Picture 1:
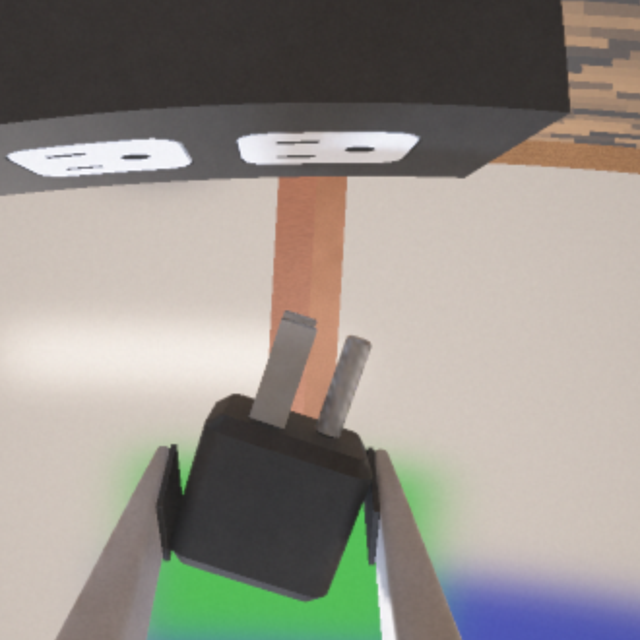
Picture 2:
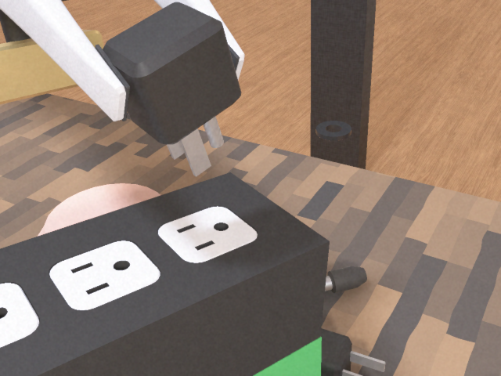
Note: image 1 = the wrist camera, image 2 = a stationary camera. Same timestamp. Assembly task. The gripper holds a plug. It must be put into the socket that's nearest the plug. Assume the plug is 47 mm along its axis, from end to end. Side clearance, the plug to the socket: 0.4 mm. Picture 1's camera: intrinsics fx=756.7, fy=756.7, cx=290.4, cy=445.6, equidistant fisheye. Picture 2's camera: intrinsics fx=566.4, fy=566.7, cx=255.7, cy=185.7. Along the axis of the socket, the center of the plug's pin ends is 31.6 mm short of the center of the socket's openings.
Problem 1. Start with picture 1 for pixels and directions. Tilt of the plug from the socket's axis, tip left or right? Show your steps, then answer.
Tip at [328, 327]
30 mm back along its center line: [275, 482]
If it were straight, that would be at [331, 494]
The difference has a component of 56.0 px left
At about 5.48 px/mm, that's 56.0 / 5.48 = 10.2 mm
Its back end leans asin(10.2 / 30) = 20° that way, so its tip points right
Answer: right
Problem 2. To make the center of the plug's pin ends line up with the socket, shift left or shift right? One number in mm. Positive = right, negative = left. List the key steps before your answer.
Tip at [328, 327], socket at [326, 149]
Gap along the axis ≈ 31.6 mm
Pushed straight in, it lands at [324, 149]
Its miss has a component of 2.0 px left
Scale that way ≈ 5.74 px/mm
Offset = 2.0 / 5.74 = 0.3 mm
Answer: 0.3
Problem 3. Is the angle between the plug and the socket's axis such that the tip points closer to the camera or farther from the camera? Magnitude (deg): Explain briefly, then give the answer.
If it were straight, the plug would be seen about 92° from end-on
It's seen about 96° from end-on
Its back end leans 96 - 92 = 4° farther from the camera, so its tip points closer to the camera
Answer: closer, 4°
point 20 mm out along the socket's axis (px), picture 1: [329, 261]
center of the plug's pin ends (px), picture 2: [203, 153]
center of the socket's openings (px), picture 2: [207, 232]
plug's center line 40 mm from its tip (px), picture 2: [166, 52]
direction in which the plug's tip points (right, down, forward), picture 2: [0.20, 0.68, 0.71]
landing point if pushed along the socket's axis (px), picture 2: [206, 232]
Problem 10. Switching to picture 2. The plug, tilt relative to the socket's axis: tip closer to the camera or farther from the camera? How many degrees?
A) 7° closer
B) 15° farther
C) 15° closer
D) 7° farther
B
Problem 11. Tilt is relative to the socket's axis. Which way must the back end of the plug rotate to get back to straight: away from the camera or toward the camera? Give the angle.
Away from the camera, 15°
